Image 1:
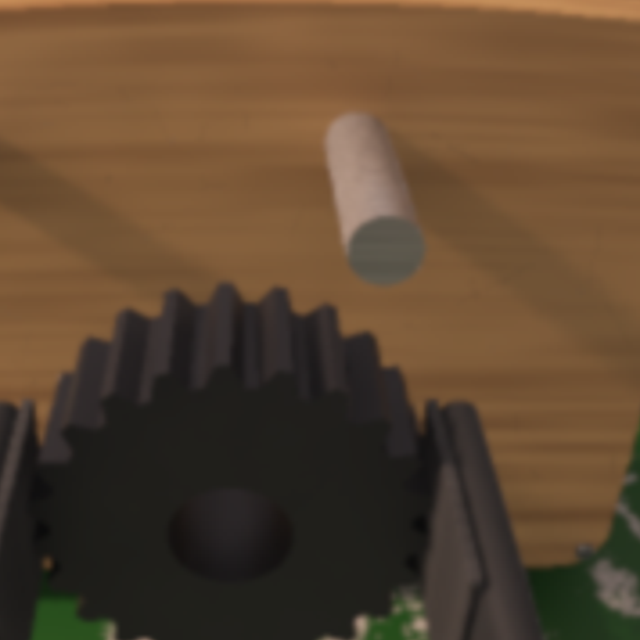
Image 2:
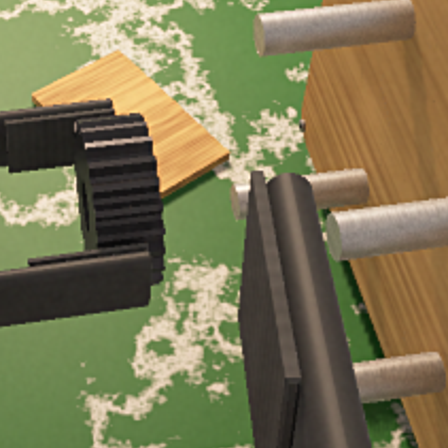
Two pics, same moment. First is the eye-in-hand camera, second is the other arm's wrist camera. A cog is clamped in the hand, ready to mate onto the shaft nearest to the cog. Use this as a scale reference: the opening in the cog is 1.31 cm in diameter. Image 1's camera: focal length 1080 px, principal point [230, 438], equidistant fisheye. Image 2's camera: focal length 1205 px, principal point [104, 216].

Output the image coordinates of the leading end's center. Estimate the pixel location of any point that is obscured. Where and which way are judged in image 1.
[232, 444]

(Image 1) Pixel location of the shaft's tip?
[386, 251]

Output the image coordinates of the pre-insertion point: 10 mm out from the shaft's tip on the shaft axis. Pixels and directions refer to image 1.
[394, 285]

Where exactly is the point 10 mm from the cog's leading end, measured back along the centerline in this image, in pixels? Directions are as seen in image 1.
[231, 501]

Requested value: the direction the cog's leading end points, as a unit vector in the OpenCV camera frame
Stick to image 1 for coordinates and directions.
[0.02, -0.61, 0.79]

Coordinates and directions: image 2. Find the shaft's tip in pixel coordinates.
[333, 237]

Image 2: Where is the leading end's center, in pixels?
[148, 198]

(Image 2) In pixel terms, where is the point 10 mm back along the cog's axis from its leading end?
[108, 203]

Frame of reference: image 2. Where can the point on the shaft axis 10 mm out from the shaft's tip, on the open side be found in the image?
[292, 242]

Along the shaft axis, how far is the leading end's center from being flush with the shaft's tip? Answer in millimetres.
39.9 mm

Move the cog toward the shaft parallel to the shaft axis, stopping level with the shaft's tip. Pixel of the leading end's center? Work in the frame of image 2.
[305, 178]

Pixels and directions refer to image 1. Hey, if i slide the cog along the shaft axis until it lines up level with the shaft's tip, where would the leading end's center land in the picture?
[233, 275]

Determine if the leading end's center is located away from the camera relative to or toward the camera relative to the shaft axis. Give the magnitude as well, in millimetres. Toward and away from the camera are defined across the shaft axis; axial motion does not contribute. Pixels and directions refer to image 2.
16.7 mm away
